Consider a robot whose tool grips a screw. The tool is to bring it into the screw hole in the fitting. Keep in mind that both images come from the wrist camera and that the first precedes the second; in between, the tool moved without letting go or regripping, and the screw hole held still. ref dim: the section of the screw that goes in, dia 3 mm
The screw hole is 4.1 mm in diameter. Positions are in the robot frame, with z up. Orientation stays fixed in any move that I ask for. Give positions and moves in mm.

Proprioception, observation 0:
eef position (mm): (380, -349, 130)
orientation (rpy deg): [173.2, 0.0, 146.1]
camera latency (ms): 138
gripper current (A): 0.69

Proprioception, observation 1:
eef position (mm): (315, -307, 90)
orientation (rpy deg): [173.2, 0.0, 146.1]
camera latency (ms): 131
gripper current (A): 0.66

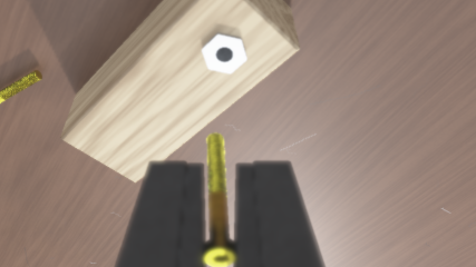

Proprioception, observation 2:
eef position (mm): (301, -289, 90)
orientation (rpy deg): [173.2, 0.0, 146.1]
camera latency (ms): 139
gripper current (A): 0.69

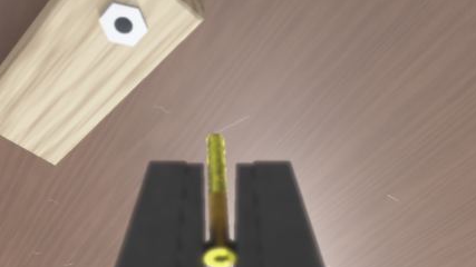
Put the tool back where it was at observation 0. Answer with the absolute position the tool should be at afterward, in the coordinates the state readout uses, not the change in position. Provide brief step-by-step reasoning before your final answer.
Now at (301, -289, 90)
Move by (79, -60, 40)
x: 301 + 79 = 380
y: -289 - 60 = -349
z: 90 + 40 = 130
So: (380, -349, 130)

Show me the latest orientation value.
[173.2, 0.0, 146.1]

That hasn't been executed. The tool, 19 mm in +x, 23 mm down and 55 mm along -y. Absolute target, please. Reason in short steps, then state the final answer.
Now at (301, -289, 90)
Move by (19, -55, -23)
x: 301 + 19 = 320
y: -289 - 55 = -344
z: 90 - 23 = 67
So: (320, -344, 67)
